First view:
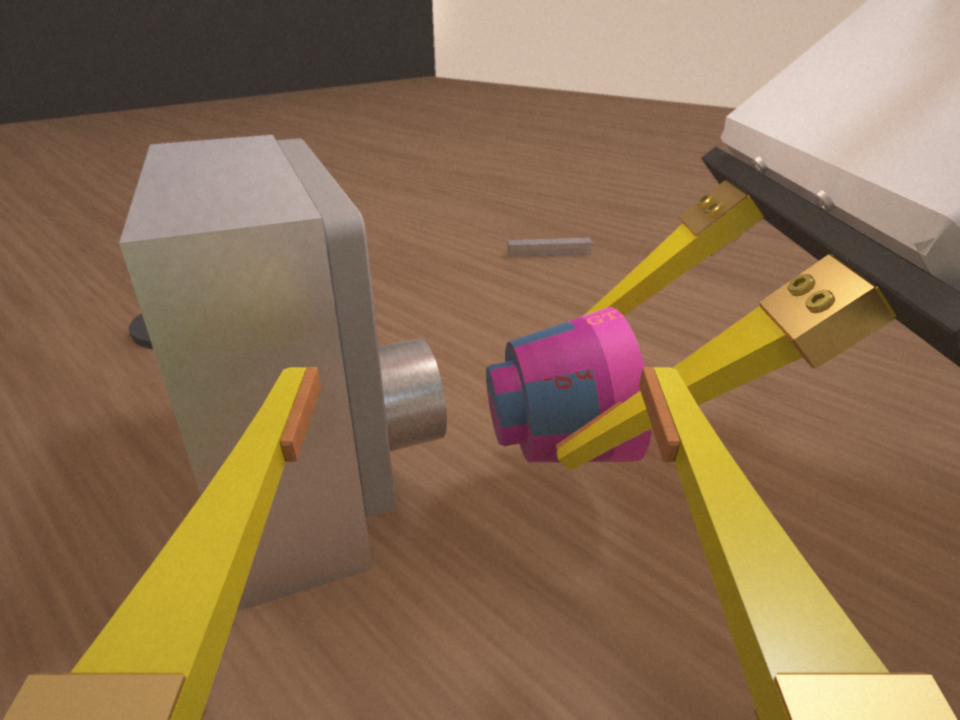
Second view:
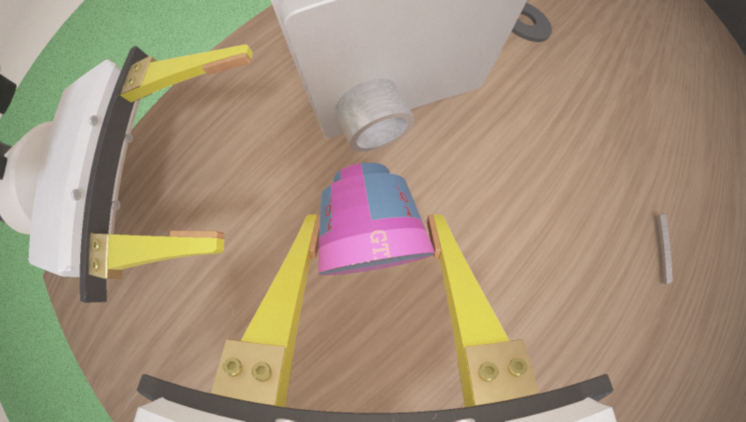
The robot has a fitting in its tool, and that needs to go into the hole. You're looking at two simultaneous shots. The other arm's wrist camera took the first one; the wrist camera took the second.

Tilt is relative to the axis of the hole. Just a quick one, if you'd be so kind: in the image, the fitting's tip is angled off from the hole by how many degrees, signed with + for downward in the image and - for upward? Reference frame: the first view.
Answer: -3°
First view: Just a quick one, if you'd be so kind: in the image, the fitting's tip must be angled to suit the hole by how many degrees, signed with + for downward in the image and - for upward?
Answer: +3°
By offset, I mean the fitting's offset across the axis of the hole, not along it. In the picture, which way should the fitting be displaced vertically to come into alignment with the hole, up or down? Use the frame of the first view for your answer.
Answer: Up
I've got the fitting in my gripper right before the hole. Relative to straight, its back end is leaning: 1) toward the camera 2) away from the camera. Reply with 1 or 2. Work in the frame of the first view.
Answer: 1
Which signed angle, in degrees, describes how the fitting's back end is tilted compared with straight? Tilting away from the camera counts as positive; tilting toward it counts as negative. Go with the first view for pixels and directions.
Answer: -12°
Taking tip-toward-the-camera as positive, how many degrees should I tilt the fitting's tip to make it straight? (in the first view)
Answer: 12 degrees
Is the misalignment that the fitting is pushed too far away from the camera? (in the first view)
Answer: No
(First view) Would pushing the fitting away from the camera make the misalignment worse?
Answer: No
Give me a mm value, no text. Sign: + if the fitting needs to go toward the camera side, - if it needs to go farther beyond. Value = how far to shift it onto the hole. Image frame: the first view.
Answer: -11.9
